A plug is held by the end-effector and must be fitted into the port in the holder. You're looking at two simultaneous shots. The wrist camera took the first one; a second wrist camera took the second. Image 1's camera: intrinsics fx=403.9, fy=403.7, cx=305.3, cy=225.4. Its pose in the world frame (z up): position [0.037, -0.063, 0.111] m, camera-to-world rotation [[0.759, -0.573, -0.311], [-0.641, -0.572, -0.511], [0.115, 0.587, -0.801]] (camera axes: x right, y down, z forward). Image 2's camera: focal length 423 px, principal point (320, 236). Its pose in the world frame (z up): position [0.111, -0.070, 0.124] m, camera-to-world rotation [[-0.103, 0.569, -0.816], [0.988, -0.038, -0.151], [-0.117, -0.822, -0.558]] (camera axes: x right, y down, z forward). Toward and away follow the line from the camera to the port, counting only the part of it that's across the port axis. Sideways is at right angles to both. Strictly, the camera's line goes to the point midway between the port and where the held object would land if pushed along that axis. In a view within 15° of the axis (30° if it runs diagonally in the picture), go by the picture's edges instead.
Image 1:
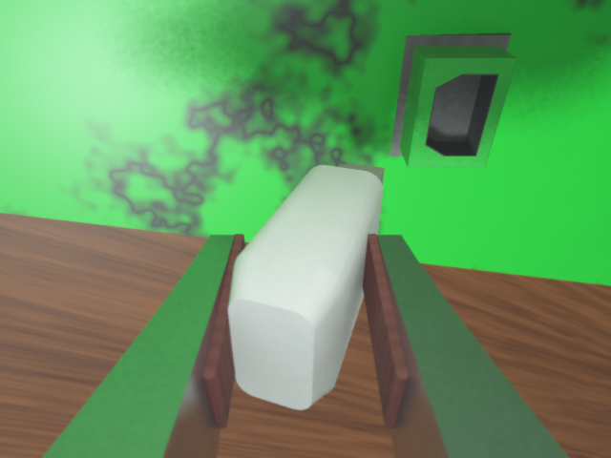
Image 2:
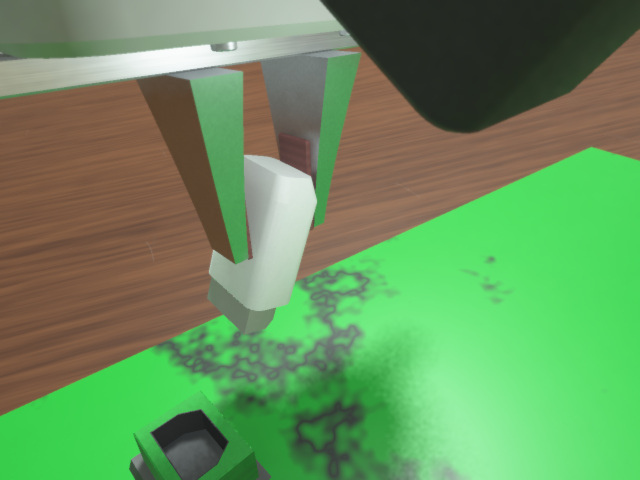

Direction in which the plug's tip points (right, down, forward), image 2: [-0.26, 0.91, 0.33]
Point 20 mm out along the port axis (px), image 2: (177, 392)
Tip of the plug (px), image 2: (242, 312)
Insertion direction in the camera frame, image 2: [0.03, 0.87, 0.49]
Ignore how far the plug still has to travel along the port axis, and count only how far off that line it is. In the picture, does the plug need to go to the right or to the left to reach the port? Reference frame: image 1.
It needs to go to the right.
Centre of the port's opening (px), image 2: (191, 441)
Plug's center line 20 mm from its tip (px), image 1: (327, 249)
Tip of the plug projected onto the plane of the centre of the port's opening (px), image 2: (250, 362)
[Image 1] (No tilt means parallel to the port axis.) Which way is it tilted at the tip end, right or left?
right
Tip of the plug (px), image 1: (351, 204)
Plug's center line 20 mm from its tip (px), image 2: (255, 255)
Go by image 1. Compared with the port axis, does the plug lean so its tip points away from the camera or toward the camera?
Away
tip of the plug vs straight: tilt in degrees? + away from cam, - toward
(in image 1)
+14°
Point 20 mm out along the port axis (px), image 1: (486, 151)
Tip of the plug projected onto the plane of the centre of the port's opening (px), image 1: (343, 161)
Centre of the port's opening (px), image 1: (458, 117)
